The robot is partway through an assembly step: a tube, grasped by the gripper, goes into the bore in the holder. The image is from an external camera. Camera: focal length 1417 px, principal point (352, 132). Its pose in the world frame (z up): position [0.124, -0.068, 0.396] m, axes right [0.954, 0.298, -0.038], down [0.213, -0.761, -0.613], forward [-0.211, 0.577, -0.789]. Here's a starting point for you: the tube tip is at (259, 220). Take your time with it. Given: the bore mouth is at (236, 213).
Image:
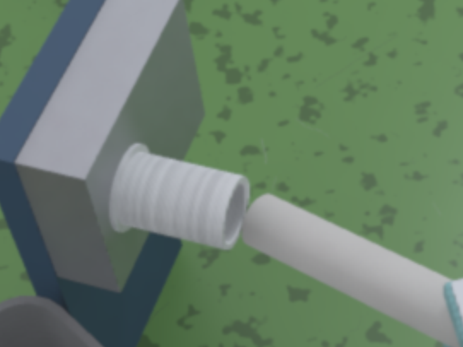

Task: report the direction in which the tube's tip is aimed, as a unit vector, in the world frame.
[-0.93, 0.32, -0.17]
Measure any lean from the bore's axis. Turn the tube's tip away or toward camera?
toward
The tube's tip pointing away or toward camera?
away
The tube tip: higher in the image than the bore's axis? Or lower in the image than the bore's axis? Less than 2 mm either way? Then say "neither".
neither
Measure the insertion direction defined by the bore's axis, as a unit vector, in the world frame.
[-1.00, 0.00, 0.00]
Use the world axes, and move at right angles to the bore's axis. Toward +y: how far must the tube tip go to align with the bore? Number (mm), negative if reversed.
-7
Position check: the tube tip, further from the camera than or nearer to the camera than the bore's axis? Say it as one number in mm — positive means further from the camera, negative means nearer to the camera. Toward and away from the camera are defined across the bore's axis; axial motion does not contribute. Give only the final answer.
14
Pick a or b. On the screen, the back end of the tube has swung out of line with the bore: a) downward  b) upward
a
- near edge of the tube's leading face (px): (245, 214)
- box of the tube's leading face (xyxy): [241, 194, 277, 245]
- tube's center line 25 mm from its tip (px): (334, 256)
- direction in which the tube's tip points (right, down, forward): [-0.79, -0.34, 0.51]
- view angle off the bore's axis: 74°
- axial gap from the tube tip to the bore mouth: 3 mm
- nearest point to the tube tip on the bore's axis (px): (246, 215)
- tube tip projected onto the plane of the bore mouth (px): (249, 217)
